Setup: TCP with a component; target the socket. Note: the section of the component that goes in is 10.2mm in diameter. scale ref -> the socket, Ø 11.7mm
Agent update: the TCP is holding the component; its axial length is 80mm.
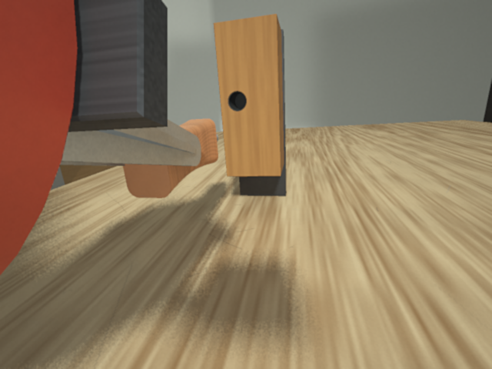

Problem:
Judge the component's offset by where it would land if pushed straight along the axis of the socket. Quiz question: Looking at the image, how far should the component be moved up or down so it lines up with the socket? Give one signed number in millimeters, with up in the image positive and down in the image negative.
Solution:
+19 mm
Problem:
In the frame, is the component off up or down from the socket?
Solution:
down
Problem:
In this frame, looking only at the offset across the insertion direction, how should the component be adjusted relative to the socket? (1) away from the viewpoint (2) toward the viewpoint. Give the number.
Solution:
2
